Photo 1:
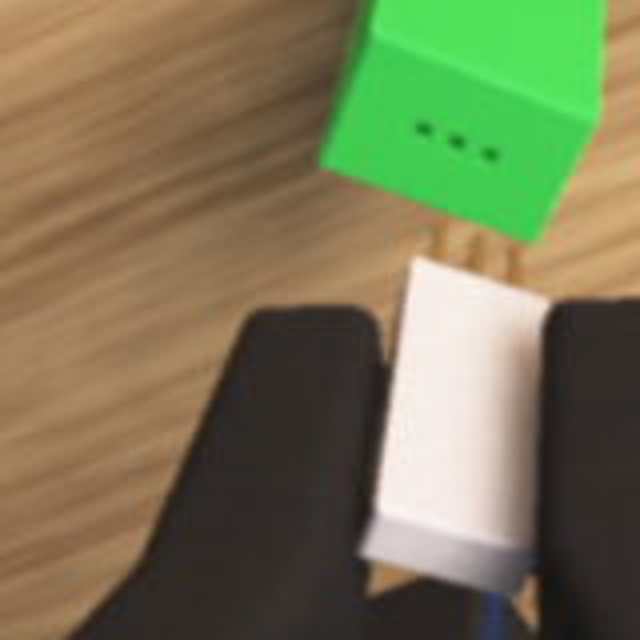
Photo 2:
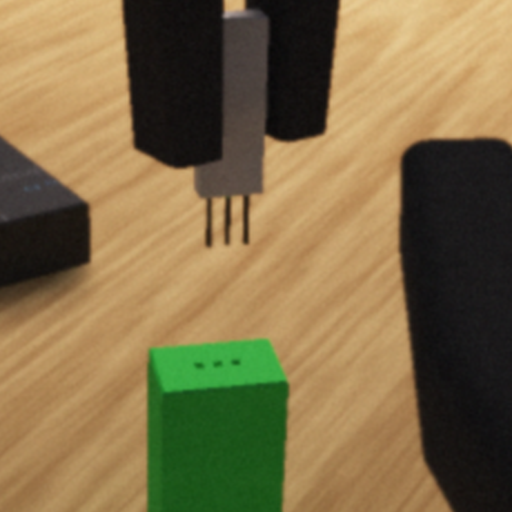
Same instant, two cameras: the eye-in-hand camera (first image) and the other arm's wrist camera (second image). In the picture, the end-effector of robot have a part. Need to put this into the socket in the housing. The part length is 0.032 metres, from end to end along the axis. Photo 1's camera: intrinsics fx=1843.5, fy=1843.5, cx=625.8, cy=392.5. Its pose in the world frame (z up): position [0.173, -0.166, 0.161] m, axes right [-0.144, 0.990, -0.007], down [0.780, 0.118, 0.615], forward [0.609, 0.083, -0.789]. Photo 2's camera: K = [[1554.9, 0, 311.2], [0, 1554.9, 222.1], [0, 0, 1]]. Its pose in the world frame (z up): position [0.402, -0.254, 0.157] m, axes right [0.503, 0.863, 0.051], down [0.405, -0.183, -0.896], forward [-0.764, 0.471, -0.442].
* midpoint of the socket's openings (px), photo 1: (455, 144)
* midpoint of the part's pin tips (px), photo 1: (478, 237)
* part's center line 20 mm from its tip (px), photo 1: (461, 419)
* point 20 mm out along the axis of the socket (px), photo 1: (430, 303)
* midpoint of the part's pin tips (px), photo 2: (227, 245)
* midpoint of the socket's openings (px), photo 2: (217, 363)
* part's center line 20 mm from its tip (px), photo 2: (229, 102)
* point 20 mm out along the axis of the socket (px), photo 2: (221, 232)
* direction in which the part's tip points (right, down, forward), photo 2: [-0.04, 0.92, 0.39]
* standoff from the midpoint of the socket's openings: 0.0163 m
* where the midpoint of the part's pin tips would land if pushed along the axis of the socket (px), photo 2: (223, 349)
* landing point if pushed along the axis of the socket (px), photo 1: (494, 112)
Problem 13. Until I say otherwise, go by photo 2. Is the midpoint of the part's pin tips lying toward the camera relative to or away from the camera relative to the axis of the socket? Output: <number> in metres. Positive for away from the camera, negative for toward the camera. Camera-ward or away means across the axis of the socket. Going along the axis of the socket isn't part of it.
0.0038
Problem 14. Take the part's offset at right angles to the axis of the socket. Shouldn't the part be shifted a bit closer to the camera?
Yes
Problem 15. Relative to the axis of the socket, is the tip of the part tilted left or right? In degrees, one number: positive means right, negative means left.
1
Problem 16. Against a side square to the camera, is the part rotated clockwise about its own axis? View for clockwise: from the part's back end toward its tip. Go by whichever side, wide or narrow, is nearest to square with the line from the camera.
no
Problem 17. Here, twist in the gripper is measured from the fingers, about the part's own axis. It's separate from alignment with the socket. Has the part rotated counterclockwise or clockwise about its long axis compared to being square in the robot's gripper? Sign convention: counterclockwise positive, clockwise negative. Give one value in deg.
-22
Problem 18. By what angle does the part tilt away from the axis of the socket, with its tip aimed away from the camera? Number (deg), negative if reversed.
-3
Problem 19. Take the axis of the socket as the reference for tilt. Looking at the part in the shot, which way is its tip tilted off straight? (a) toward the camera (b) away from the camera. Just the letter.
a
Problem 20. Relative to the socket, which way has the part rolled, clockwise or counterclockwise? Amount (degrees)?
3° counterclockwise
